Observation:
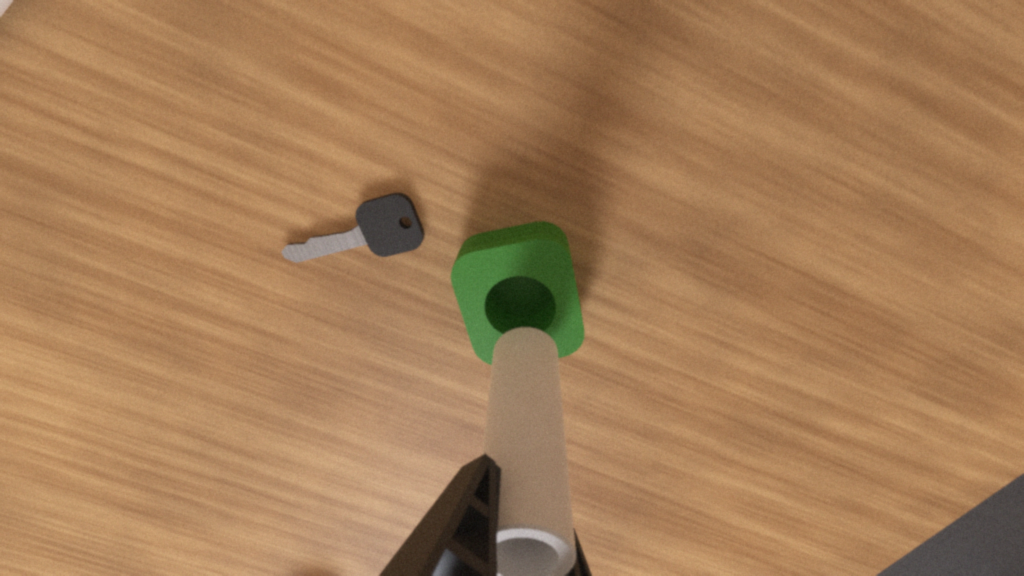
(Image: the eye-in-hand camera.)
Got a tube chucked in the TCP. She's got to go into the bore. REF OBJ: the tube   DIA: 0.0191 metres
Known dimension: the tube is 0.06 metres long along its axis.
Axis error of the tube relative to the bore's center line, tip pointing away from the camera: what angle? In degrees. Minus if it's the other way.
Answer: -1

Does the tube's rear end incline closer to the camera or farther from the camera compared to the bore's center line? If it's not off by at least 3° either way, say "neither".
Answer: neither
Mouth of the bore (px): (520, 308)

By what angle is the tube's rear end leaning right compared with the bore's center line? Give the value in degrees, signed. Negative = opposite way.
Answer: 1
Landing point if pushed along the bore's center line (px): (526, 340)
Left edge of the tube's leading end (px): (493, 352)
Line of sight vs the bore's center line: 30°
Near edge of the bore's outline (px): (521, 276)
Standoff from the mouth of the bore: 7.0 mm
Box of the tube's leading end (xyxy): [493, 327, 557, 378]
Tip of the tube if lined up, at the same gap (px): (519, 320)

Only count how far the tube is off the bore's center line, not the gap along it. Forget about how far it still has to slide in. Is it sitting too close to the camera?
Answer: No
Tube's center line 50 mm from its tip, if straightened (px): (518, 502)
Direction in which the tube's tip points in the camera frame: [0.03, -0.48, 0.87]
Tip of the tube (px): (525, 354)
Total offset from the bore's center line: 11.7 mm
